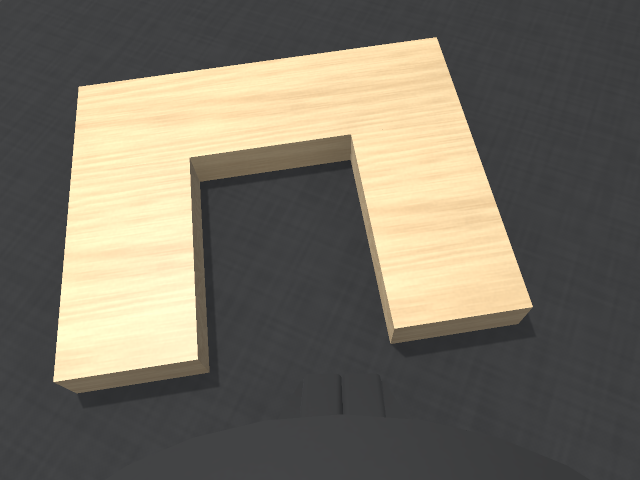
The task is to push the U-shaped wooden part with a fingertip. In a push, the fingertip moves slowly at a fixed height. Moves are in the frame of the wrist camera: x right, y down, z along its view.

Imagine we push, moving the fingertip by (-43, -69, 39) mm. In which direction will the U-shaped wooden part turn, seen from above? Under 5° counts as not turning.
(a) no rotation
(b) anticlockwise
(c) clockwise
c

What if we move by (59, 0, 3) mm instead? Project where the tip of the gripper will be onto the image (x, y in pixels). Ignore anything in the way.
(623, 399)

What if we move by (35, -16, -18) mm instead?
(555, 338)
